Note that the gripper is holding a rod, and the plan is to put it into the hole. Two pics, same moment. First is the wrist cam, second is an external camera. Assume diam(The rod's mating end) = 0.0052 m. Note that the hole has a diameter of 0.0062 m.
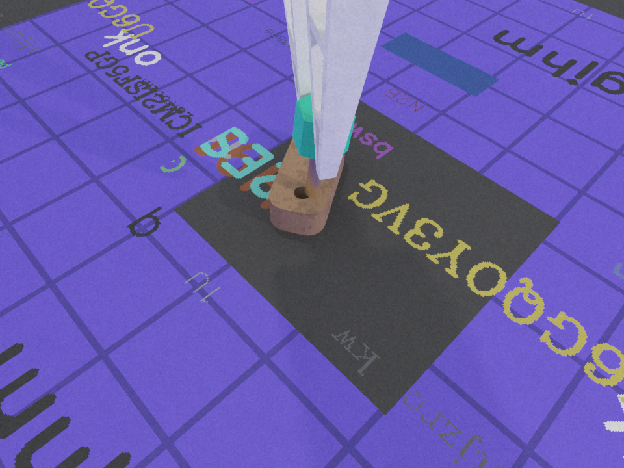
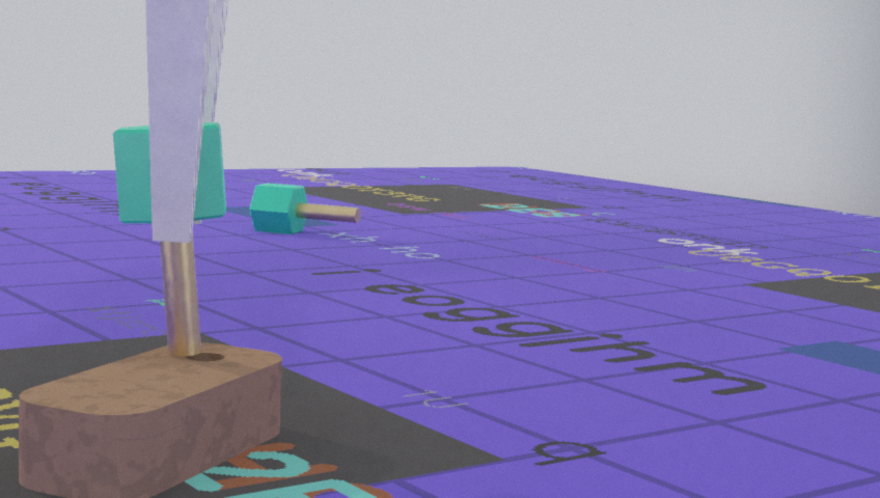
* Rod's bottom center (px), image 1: (311, 192)
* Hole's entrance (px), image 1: (302, 192)
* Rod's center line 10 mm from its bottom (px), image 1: (315, 171)
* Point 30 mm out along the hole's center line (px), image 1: (303, 124)
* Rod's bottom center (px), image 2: (185, 352)
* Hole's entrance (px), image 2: (205, 356)
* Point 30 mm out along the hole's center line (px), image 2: (209, 167)
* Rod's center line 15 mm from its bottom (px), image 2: (177, 259)
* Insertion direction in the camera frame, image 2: [-0.05, 0.99, 0.14]
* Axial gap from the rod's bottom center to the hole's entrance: 0 mm
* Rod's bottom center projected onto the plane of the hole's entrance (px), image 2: (185, 355)
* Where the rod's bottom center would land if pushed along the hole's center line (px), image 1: (311, 192)

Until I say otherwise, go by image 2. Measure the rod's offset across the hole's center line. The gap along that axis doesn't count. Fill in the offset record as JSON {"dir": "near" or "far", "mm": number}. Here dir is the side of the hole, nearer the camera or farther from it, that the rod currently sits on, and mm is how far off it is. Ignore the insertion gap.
{"dir": "far", "mm": 1}

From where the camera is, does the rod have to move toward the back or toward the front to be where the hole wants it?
front

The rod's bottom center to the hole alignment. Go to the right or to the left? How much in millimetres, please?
Right, 3 mm

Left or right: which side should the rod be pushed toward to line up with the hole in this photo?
right

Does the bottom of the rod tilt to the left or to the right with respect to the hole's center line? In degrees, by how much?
Right, 5°

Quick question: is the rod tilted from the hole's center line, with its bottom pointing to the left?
No
